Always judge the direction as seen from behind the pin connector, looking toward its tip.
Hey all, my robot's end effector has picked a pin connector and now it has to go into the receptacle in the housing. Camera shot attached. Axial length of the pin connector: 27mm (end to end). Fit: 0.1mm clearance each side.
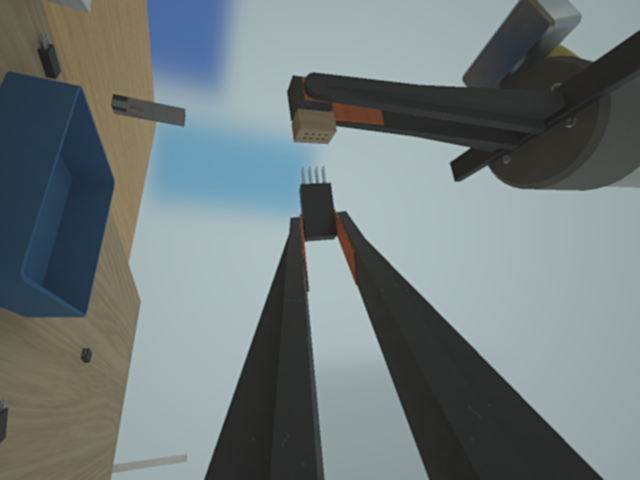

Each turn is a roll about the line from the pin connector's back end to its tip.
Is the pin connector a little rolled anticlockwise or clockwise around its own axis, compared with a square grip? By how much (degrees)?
8° clockwise
